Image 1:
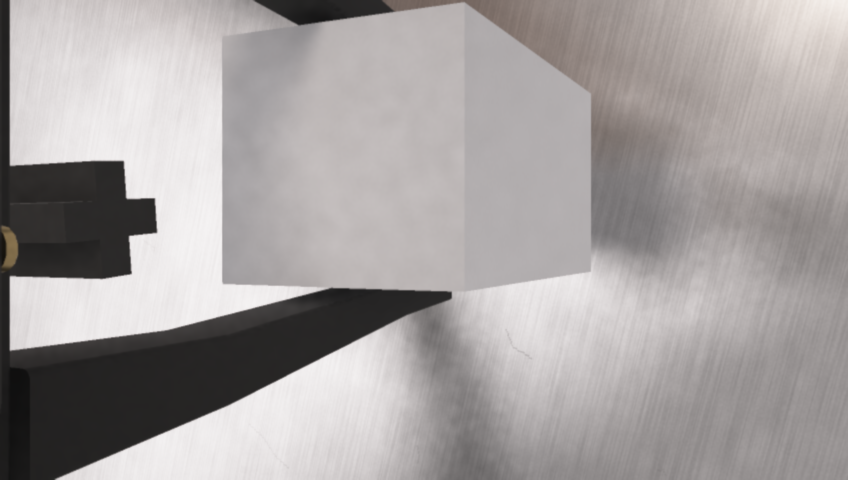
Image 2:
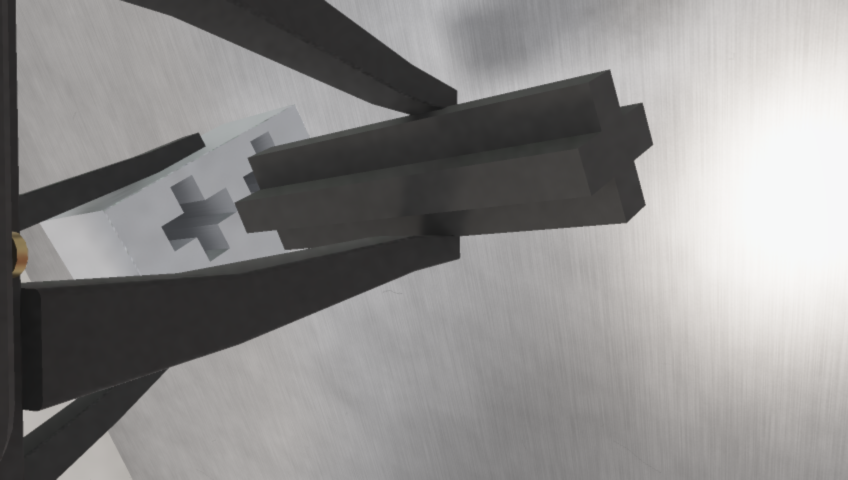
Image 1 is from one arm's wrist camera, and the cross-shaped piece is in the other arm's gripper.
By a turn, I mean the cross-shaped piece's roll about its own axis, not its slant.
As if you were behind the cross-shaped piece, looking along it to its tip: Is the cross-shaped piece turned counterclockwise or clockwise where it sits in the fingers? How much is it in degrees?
counterclockwise, 24°

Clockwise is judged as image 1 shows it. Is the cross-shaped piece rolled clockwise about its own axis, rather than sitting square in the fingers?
yes

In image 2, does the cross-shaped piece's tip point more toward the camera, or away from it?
away

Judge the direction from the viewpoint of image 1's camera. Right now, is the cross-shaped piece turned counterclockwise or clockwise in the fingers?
clockwise

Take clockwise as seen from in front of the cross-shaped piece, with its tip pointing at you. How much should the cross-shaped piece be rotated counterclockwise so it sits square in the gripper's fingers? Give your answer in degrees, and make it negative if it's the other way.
24
